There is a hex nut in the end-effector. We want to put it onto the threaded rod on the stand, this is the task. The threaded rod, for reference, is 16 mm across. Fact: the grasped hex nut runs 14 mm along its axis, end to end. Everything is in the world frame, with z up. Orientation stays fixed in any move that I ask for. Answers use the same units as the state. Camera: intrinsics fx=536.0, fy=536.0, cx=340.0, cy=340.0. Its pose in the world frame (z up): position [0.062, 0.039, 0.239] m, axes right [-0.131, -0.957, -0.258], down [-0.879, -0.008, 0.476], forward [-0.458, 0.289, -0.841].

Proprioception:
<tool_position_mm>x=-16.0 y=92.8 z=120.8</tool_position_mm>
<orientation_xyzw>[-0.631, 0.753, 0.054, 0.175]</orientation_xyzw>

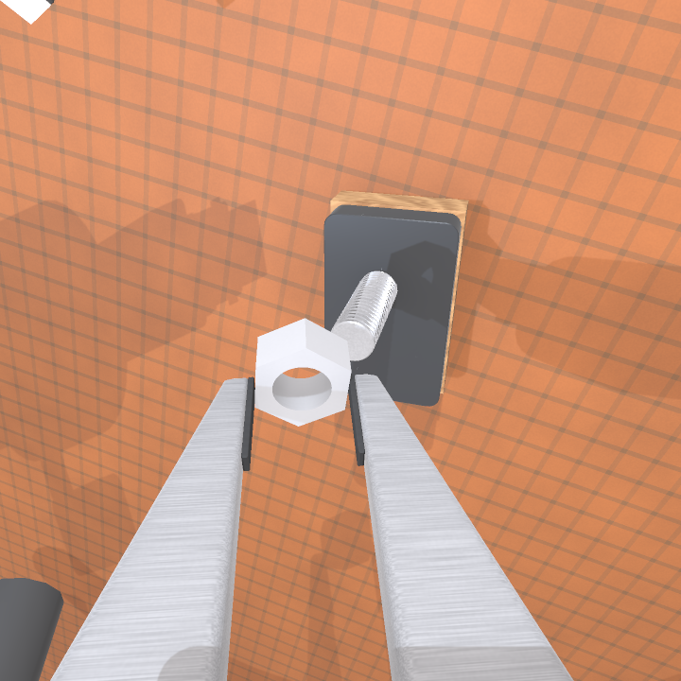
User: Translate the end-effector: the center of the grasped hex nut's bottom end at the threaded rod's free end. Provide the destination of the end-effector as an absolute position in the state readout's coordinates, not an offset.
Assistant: x=-24.2 y=84.7 z=95.8
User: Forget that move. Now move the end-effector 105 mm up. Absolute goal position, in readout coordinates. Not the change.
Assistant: x=-16.0 y=92.8 z=225.8
